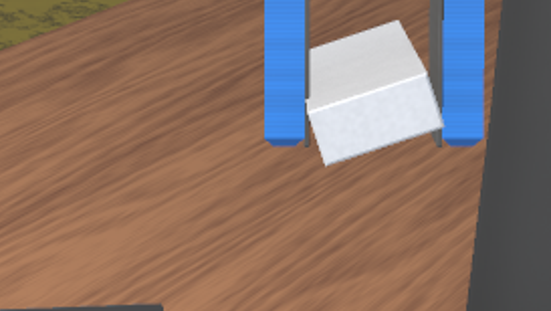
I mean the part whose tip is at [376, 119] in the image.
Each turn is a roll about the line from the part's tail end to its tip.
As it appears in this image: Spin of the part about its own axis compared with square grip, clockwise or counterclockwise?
counterclockwise
